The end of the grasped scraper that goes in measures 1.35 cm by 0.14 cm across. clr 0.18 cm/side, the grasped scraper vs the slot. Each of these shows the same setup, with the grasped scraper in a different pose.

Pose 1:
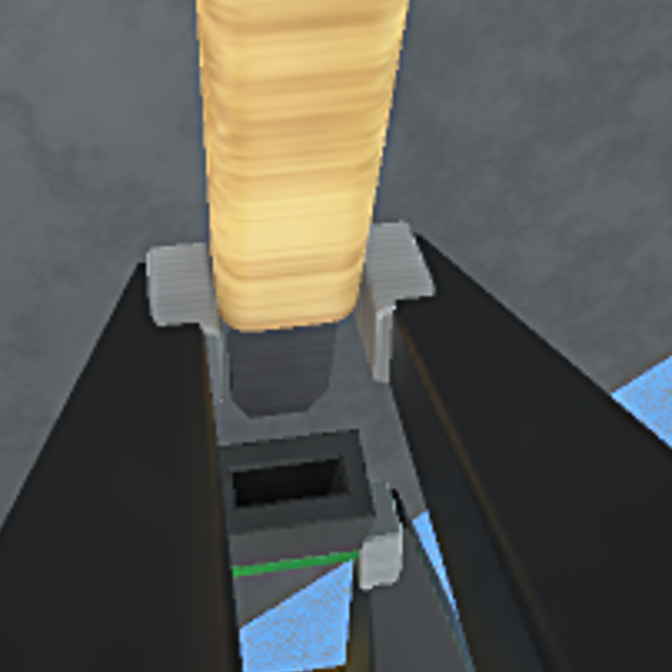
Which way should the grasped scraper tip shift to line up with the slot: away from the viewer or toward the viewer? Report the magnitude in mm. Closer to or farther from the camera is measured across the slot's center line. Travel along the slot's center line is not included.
4.2 mm toward
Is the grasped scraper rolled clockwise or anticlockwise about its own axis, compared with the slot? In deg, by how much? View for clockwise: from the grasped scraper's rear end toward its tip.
0°
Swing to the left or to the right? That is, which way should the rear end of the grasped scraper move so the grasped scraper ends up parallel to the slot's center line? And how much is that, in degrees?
1° right

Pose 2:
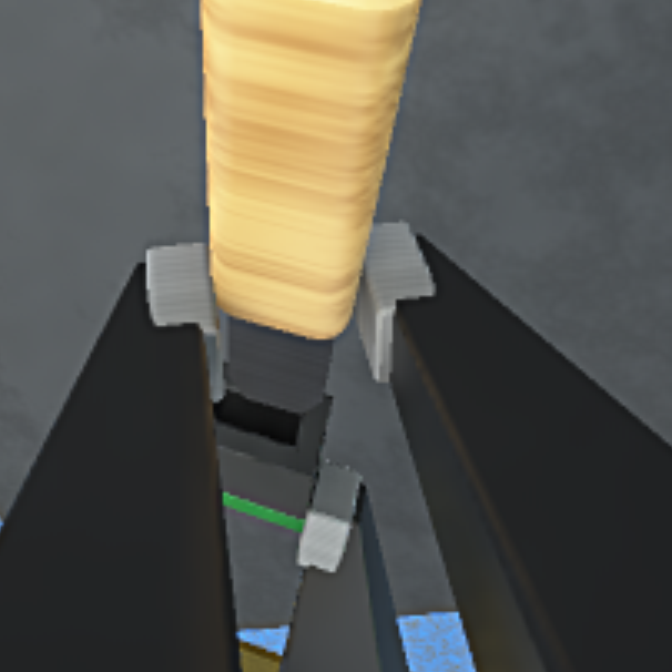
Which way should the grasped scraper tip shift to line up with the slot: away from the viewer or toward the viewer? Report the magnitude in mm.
2.0 mm away
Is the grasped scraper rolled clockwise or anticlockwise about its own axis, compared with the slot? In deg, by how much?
2° anticlockwise
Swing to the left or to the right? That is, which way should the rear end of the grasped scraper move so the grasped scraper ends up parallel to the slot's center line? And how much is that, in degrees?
0°

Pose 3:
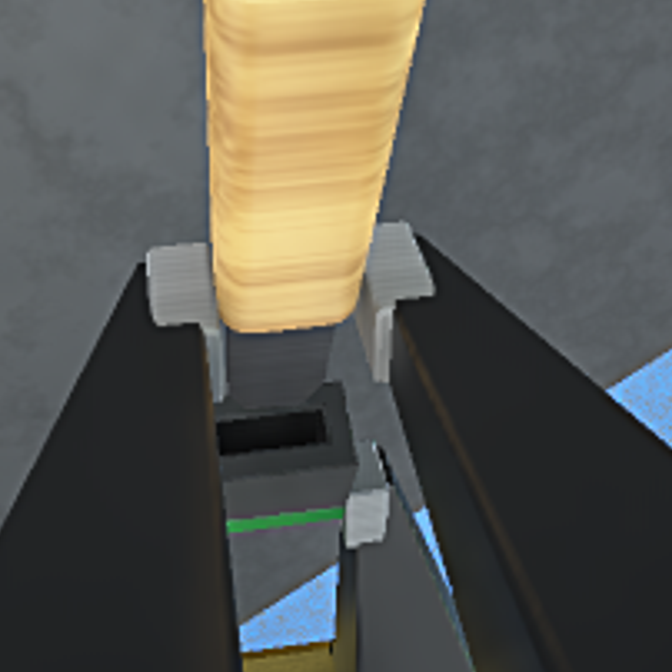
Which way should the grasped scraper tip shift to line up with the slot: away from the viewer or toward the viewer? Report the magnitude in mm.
0.0 mm
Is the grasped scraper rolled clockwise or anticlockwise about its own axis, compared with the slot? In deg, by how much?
0°
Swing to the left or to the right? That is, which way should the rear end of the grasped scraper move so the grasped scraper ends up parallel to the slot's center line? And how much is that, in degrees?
0°

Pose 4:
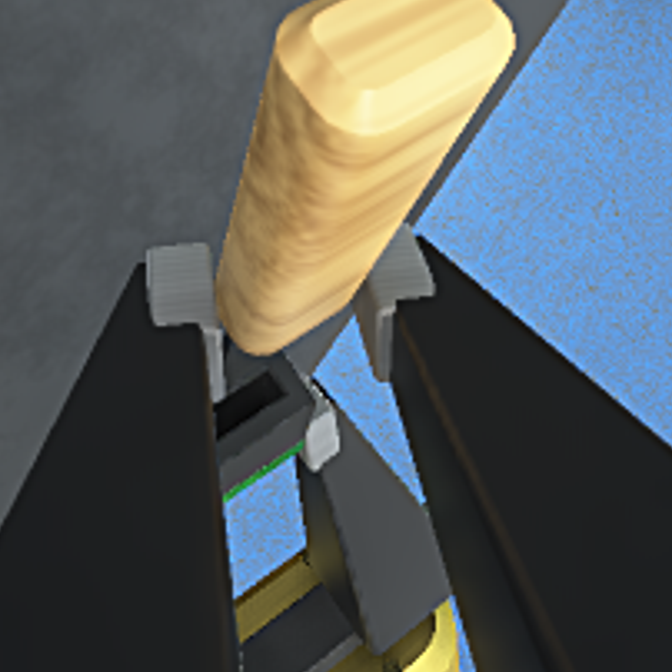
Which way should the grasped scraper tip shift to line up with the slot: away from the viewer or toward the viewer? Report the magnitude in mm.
0.9 mm away
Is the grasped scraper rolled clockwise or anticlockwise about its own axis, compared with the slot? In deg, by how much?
0°
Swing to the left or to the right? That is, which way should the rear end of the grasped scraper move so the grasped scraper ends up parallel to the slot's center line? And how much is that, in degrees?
4° left

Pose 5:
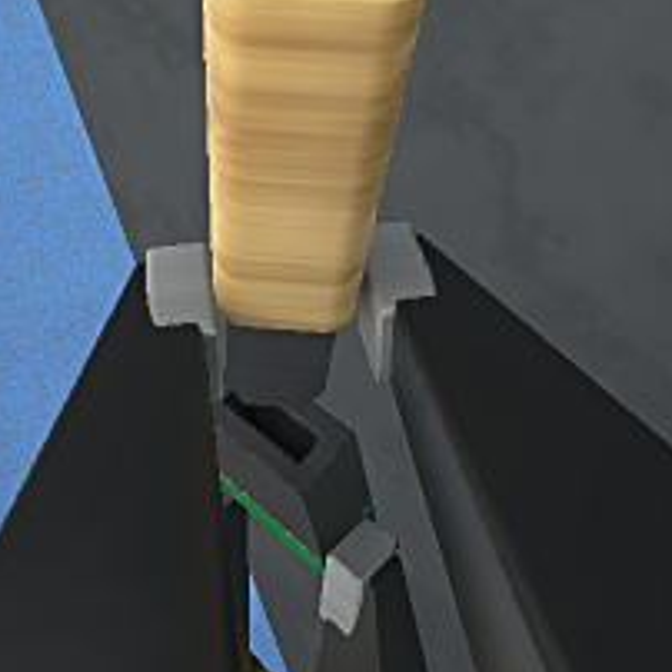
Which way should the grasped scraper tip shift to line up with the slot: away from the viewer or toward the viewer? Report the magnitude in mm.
7.1 mm away
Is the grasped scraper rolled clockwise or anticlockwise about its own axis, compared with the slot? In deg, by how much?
38° anticlockwise
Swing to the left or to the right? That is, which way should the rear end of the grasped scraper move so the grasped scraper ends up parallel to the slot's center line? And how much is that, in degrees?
8° left

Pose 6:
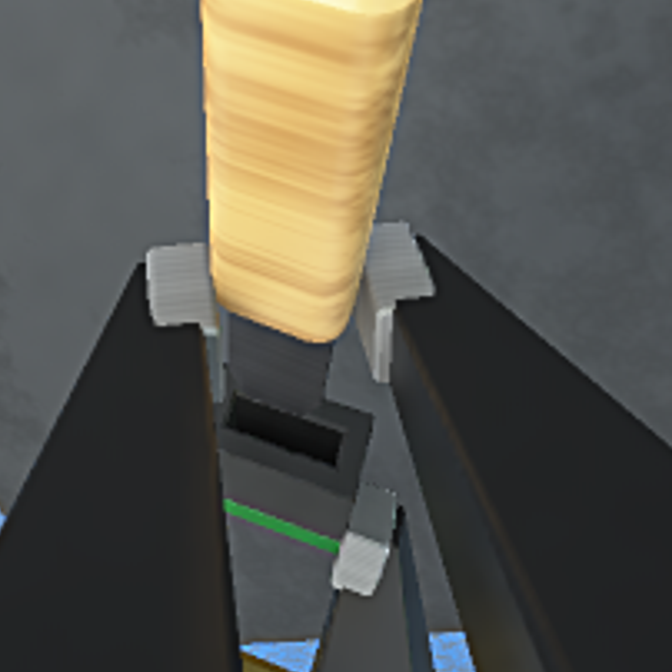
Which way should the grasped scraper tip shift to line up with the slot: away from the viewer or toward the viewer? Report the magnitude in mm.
0.8 mm toward
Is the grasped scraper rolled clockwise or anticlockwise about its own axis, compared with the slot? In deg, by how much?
3° clockwise
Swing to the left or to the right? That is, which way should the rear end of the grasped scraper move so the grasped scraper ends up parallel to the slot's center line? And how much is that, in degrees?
0°

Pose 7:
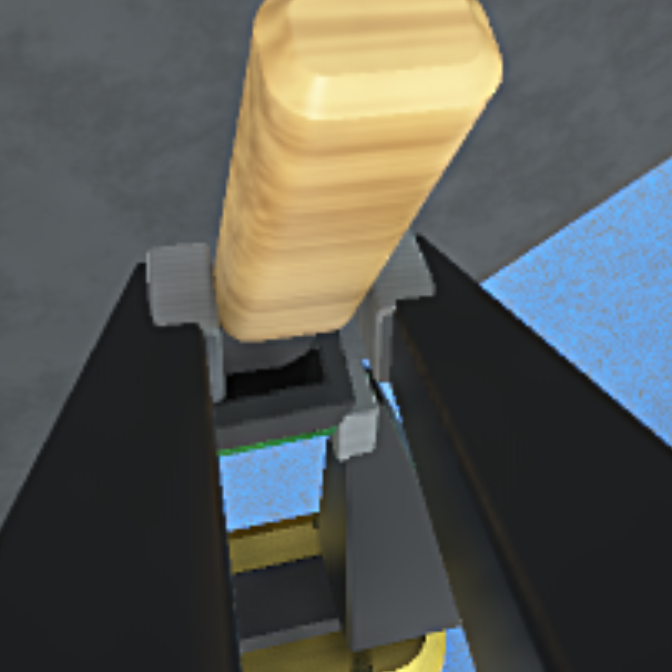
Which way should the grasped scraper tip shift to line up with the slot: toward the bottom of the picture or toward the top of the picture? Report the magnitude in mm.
0.5 mm up
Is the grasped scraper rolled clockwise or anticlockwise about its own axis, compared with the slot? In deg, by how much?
2° clockwise
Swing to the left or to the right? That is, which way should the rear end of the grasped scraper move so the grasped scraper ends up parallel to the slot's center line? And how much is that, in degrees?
2° left
